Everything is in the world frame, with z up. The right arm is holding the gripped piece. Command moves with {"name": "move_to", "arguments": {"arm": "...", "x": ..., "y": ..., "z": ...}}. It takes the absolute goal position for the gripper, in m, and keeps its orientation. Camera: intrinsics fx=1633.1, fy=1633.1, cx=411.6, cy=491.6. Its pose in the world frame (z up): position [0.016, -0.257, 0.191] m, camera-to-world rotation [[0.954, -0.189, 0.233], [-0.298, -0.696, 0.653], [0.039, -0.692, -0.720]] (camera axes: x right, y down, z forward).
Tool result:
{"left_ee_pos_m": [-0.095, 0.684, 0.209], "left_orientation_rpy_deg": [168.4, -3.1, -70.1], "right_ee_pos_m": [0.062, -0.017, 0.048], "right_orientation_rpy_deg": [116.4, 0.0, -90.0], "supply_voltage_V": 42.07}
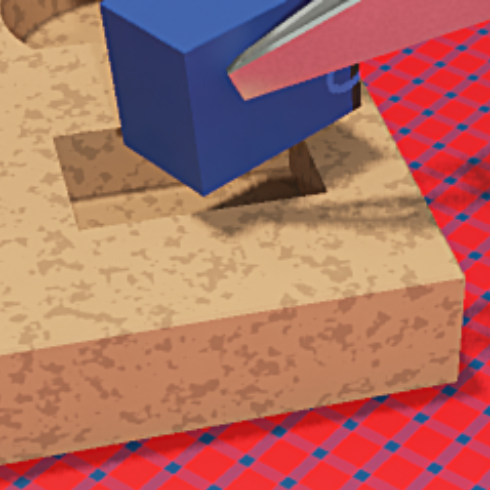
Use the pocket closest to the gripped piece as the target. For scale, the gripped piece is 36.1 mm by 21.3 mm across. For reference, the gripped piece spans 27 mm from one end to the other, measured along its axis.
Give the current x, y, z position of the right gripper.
[0.062, -0.017, 0.048]
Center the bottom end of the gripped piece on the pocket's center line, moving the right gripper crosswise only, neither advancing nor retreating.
{"name": "move_to", "arguments": {"arm": "right", "x": 0.052, "y": -0.017, "z": 0.048}}
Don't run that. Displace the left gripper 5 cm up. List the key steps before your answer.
Now at [-0.095, 0.684, 0.209]
Move by [0.000, 0.000, 0.050]
x: -0.095 + 0.000 = -0.095
y: 0.684 + 0.000 = 0.684
z: 0.209 + 0.050 = 0.259
Answer: {"name": "move_to", "arguments": {"arm": "left", "x": -0.095, "y": 0.684, "z": 0.259}}
